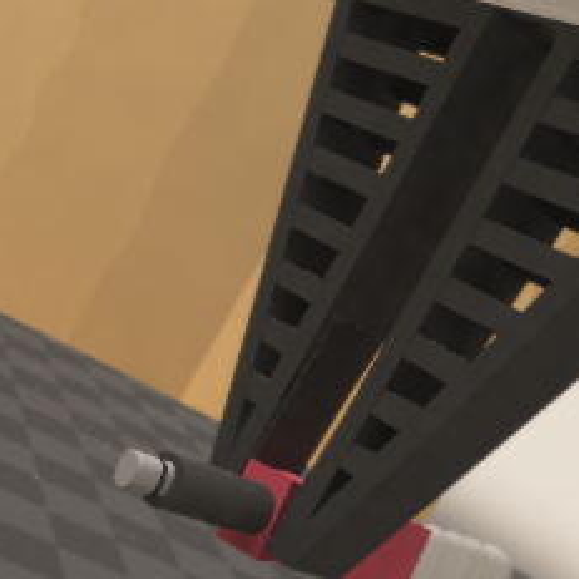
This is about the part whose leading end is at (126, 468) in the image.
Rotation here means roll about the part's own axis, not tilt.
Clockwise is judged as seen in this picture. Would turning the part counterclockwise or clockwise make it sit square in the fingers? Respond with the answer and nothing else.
Clockwise
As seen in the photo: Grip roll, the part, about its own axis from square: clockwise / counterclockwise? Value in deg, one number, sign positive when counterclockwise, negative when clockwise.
9
